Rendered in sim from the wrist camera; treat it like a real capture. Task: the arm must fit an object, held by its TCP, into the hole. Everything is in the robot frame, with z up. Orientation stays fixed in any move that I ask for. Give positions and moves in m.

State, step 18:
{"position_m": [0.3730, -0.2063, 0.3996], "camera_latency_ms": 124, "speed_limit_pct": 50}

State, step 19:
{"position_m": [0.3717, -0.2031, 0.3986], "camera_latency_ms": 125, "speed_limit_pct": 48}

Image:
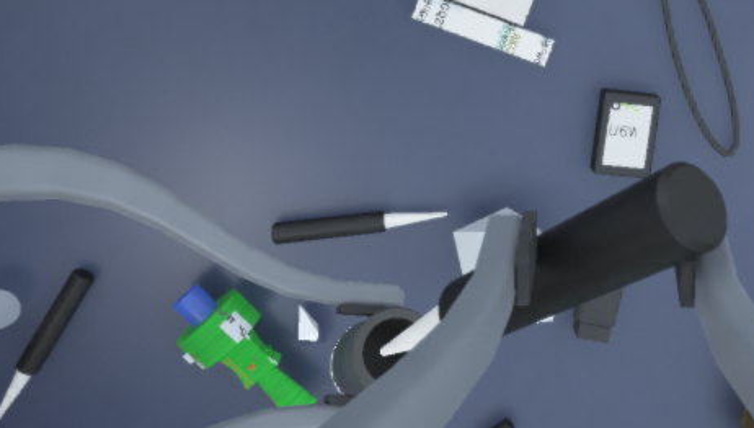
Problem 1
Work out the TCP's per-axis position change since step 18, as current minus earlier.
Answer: [-0.0013, 0.0032, -0.0010]
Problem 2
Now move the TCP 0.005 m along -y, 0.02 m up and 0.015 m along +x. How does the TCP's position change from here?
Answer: [0.0150, -0.0050, 0.0200]
